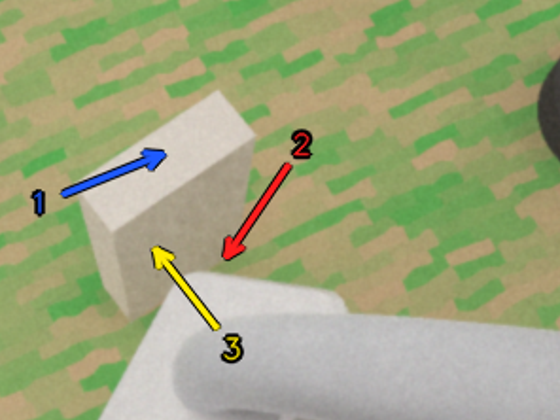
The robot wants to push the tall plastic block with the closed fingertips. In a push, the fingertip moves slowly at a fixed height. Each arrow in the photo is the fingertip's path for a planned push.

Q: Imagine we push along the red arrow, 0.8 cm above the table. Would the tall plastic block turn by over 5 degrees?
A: Yes

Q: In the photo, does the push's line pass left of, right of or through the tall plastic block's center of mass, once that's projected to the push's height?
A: Right of it

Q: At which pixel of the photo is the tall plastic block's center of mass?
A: [168, 221]

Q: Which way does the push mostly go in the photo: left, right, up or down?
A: down

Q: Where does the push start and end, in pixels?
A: From [287, 165] to [226, 256]
